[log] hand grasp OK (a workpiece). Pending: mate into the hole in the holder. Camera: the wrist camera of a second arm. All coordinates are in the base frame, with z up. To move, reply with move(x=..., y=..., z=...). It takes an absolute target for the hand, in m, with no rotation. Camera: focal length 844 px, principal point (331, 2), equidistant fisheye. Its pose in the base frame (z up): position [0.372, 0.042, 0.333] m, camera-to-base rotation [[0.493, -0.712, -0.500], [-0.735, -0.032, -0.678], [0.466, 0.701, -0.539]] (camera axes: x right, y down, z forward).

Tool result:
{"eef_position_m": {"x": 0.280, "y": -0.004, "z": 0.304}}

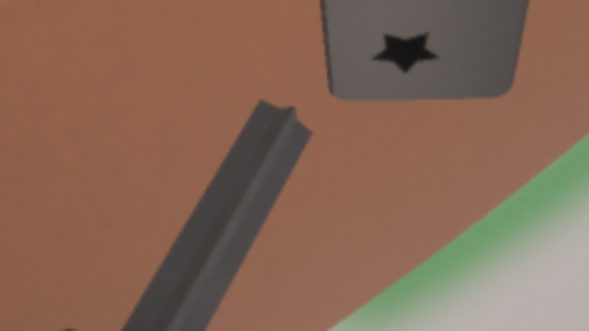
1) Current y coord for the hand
-0.004 m
